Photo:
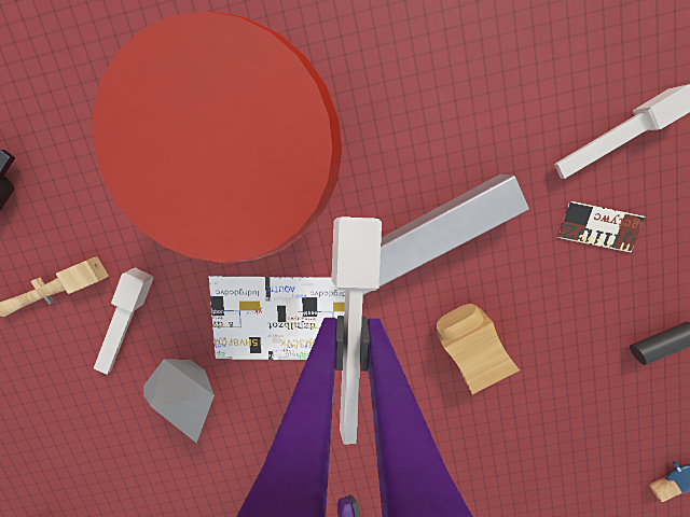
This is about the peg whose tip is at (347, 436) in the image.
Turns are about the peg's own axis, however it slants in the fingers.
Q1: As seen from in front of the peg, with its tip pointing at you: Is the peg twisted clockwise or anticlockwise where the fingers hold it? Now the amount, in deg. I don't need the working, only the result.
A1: 9.2° clockwise

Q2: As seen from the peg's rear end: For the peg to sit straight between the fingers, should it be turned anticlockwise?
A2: No

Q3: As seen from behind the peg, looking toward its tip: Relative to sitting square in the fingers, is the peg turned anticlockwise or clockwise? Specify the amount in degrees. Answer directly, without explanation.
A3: 9.2° anticlockwise
